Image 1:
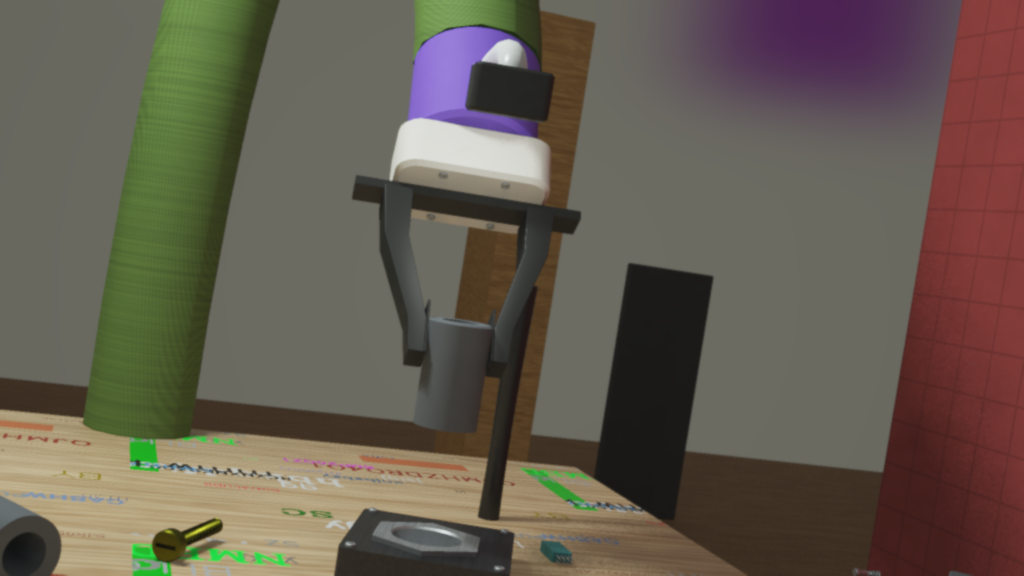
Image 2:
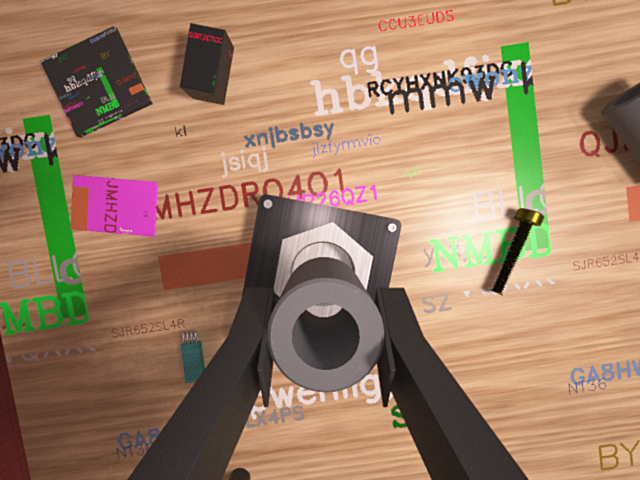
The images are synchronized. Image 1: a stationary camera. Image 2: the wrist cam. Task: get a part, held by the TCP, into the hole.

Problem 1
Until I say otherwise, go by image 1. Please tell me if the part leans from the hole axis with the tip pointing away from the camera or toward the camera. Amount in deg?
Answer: 0 deg
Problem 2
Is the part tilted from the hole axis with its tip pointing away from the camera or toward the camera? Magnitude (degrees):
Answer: 0 deg
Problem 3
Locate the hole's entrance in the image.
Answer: (427, 536)
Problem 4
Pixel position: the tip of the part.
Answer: (444, 426)
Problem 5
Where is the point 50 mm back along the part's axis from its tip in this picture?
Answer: (459, 329)
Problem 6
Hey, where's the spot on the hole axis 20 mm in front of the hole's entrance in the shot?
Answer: (433, 498)
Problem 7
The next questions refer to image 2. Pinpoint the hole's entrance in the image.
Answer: (322, 274)
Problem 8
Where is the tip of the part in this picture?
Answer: (323, 295)
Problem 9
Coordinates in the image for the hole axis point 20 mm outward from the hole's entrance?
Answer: (323, 279)
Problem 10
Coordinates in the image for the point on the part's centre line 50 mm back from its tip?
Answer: (325, 332)
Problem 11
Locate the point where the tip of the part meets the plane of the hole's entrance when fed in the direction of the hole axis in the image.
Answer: (322, 274)
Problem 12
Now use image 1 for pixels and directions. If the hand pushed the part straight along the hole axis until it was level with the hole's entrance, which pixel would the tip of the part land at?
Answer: (427, 536)
